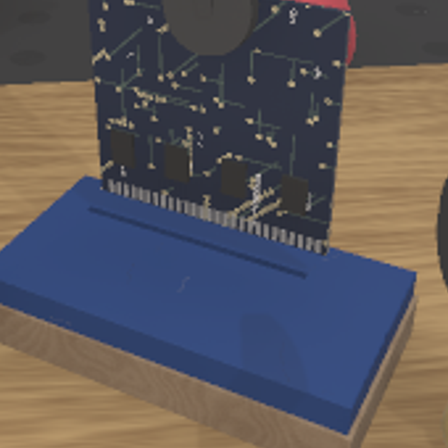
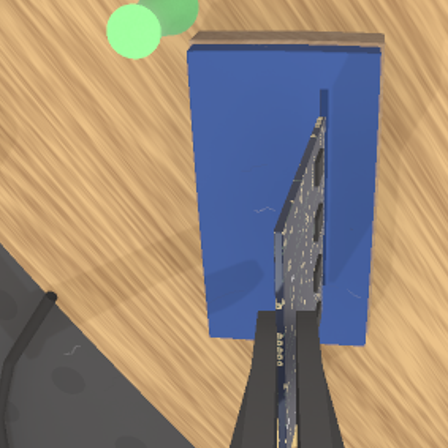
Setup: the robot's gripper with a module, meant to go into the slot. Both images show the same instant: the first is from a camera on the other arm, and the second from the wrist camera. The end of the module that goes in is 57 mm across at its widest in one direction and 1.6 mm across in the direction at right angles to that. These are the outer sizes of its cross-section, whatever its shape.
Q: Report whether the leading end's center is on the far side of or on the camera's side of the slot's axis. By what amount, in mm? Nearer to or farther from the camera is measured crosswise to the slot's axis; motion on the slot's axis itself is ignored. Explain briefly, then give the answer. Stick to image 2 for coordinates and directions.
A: Image 2: leading end at [320, 221], slot at [323, 193]
Image 1: leading end at [209, 219], slot at [191, 240]
Let g be the gap along the axis, d the offset away from image 2's camera, and s the offset to the right in image 2
s ≈ 0.4 mm
In image 2 it looks 7.2 mm out along the axis: 0.44 g + 0.9 d = 7.2
In image 1 it looks 4.9 mm out along the axis: 0.81 g - 0.31 d + 0.5 s = 4.9
Solving: g = 7.5 mm, d = 4.3 mm
=> Far side, 4.3 mm
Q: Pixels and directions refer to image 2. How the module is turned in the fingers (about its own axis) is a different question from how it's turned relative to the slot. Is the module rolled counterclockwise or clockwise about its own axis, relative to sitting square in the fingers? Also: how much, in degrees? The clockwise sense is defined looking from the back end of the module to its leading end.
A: Counterclockwise, 1°
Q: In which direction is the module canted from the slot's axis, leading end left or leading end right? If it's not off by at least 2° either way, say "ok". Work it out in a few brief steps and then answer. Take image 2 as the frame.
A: Leading end at [320, 221]
50 mm back along its center line: [287, 339]
If it were straight, that would be at [302, 341]
The difference has a component of 14.7 px left
At about 5.1 px/mm, that's 14.7 / 5.1 = 2.9 mm
Its back end leans asin(2.9 / 50) = 3° that way, so its leading end points right
=> Right
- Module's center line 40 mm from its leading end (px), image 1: [209, 67]
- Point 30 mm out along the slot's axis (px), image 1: [194, 130]
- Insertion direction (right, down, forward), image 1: [0.01, 0.86, 0.51]
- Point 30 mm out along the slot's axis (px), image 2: [314, 251]
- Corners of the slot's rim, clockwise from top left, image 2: [320, 90], [328, 90], [325, 284], [317, 283]
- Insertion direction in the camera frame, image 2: [0.11, -0.57, 0.82]
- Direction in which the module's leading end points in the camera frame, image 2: [0.17, -0.56, 0.81]
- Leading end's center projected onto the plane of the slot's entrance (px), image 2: [322, 208]
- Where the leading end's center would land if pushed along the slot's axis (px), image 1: [208, 245]
